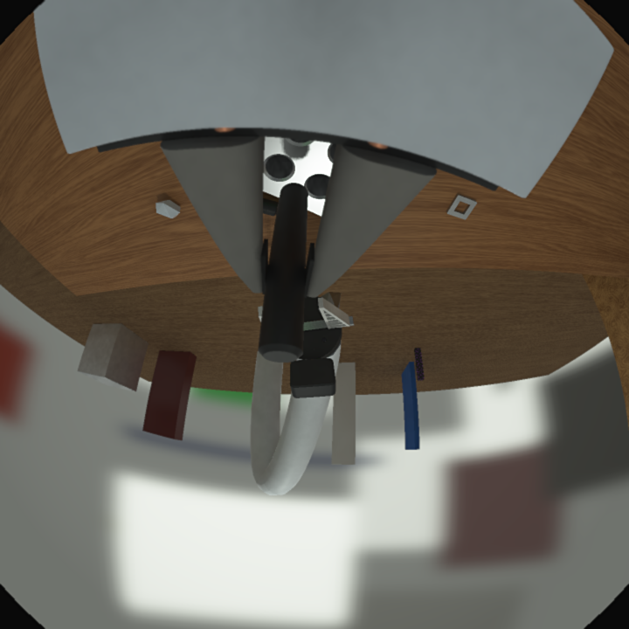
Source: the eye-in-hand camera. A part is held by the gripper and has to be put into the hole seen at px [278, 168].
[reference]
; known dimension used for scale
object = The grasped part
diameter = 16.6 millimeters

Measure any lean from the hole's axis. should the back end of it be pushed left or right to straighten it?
left
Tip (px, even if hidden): [294, 192]
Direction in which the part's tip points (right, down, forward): [0.01, -0.88, 0.48]
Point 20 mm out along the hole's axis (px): [274, 182]
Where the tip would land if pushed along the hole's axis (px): [298, 170]
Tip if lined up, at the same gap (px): [272, 189]
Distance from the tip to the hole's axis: 13.4 mm
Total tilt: 2°
